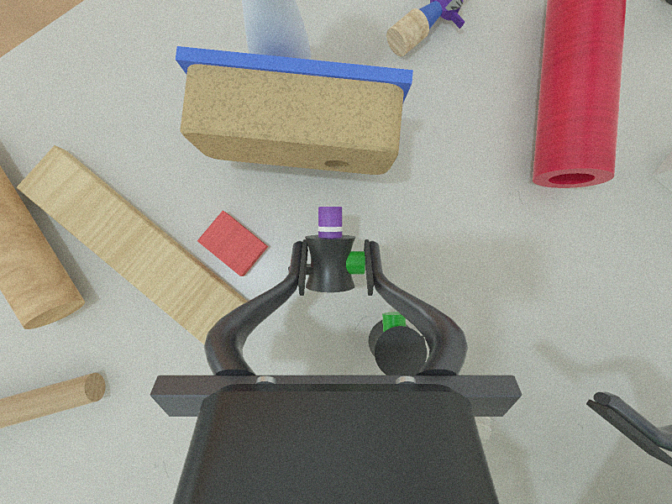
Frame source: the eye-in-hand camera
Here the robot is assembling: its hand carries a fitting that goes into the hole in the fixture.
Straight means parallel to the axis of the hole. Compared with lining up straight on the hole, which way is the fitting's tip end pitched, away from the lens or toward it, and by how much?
Toward the lens, 11°

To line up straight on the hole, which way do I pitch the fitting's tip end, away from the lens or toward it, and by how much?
Away from the lens, 11°

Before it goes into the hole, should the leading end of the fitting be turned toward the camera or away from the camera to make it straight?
away

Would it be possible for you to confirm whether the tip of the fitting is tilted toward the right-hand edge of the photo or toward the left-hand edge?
It is tilted toward the left-hand edge.

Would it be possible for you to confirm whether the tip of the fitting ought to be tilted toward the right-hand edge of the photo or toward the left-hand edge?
It ought to be tilted toward the right-hand edge.

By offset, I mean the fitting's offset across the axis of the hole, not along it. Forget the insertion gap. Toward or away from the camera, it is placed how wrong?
Too much toward the camera

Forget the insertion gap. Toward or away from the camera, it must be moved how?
Away from the camera

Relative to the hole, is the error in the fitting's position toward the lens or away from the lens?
Toward the lens

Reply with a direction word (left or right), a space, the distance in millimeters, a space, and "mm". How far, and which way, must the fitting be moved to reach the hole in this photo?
right 1.2 mm

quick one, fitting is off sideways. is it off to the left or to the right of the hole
to the left

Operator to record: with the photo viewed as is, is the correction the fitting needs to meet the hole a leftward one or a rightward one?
Rightward
